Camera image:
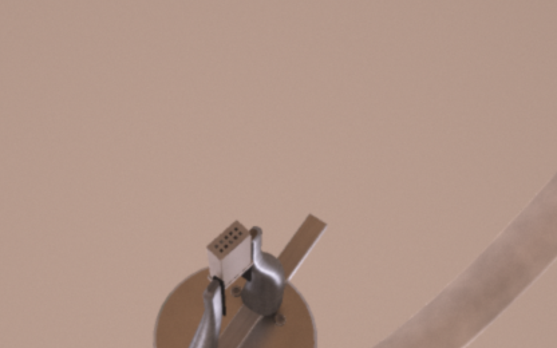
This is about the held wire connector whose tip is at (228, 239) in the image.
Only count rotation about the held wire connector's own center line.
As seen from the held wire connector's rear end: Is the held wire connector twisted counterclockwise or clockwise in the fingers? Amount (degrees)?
Counterclockwise, 11 degrees
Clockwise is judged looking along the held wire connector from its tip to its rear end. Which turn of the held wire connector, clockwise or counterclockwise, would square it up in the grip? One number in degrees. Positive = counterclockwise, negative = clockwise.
11
